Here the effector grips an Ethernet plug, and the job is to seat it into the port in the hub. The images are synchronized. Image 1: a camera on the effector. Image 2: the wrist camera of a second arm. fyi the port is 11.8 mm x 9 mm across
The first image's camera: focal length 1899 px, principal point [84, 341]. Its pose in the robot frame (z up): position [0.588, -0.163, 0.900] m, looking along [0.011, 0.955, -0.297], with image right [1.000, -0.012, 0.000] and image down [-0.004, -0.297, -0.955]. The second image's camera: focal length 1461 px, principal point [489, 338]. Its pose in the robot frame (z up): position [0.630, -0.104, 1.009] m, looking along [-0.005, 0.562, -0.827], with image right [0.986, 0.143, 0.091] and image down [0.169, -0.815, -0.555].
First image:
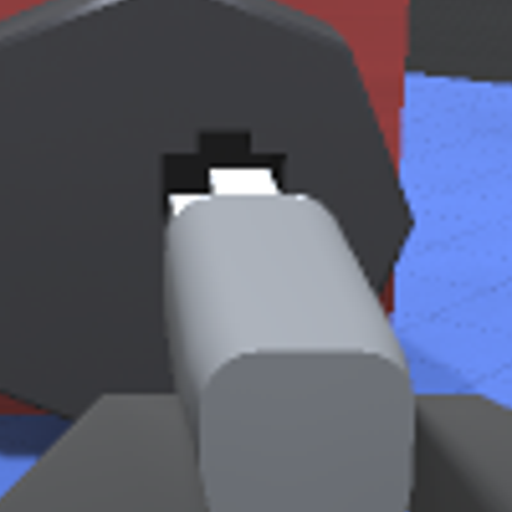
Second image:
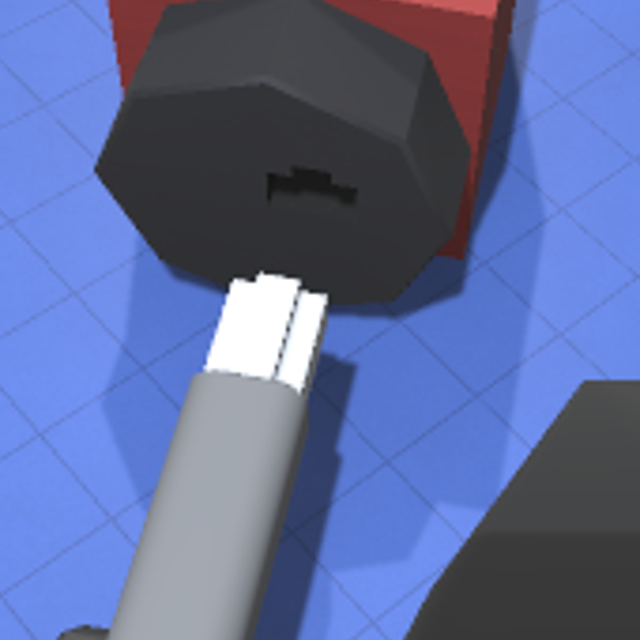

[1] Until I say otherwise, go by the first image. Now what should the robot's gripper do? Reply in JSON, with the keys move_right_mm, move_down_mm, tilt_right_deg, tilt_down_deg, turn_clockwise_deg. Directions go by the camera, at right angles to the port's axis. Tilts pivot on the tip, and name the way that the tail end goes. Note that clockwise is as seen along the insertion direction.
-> {"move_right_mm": 0.0, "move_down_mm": 0.0, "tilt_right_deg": 0, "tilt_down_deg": 0, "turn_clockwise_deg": 0}

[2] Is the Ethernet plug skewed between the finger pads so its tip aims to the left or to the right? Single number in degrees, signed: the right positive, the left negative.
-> 0
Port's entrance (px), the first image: [222, 187]
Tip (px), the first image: [236, 230]
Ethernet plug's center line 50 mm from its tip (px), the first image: [298, 425]
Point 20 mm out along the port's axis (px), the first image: [239, 238]
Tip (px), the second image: [281, 301]
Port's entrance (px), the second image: [311, 197]
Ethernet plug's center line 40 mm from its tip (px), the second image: [194, 597]
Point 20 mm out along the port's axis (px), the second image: [275, 321]
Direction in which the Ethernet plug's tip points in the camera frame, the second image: [0.15, -0.81, 0.56]
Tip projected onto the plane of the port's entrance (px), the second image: [312, 197]
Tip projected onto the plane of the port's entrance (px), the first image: [223, 187]

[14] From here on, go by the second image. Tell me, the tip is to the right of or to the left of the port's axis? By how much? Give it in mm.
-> 0.0 mm

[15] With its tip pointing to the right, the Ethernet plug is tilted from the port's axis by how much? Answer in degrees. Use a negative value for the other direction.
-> 0
